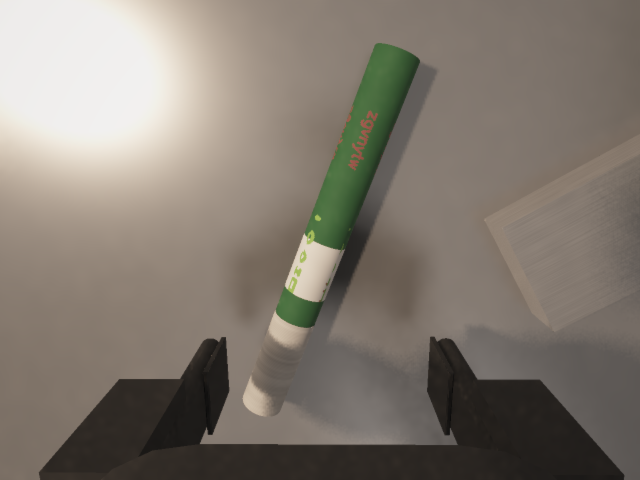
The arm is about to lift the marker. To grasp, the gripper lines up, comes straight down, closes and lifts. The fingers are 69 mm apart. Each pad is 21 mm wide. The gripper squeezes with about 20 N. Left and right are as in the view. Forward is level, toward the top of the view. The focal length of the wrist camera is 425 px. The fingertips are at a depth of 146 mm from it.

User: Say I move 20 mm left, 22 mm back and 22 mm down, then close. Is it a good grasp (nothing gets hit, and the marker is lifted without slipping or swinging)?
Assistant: Yes.
